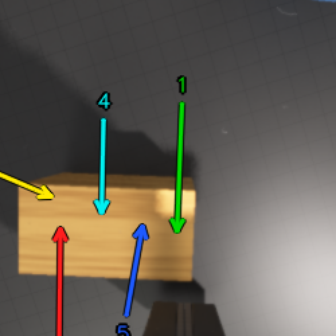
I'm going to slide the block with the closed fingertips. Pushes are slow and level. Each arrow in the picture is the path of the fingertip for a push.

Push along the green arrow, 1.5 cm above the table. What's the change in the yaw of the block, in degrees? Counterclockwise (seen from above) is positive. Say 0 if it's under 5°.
-36
